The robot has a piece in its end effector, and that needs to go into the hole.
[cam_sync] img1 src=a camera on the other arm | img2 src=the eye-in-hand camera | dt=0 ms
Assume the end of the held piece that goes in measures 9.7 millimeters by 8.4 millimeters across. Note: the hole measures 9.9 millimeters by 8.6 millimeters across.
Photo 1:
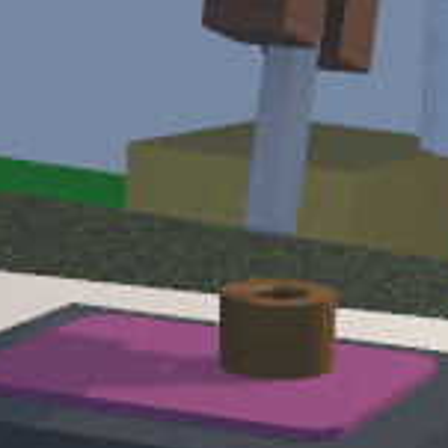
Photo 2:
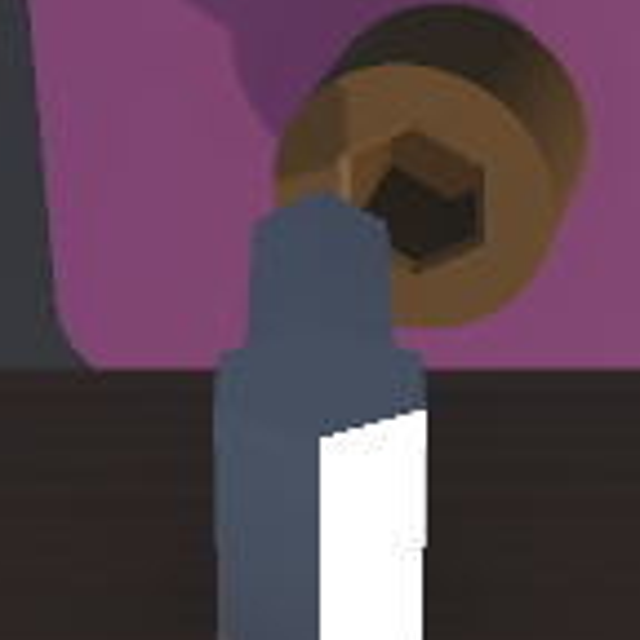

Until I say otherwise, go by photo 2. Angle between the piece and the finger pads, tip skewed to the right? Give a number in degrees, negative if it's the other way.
0
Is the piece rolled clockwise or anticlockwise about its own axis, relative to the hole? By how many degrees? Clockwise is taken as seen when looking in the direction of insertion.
Clockwise, 2°
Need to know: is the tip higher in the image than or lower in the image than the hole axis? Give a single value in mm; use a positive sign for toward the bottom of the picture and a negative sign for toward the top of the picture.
-0.4
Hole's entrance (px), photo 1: [278, 292]
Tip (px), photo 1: [268, 233]
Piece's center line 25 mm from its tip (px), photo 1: [287, 82]
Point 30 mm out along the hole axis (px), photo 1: [282, 113]
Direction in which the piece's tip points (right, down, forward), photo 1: [-0.13, 0.99, 0.01]
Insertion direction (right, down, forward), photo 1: [-0.05, 0.96, 0.27]
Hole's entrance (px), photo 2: [411, 200]
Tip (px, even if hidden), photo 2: [320, 253]
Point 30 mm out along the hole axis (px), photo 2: [284, 411]
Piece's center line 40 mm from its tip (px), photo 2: [319, 606]
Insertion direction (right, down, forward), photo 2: [0.27, -0.40, 0.87]
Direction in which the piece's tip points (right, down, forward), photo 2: [0.00, -0.41, 0.91]
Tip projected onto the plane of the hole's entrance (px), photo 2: [362, 189]
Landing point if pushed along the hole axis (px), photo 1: [267, 295]
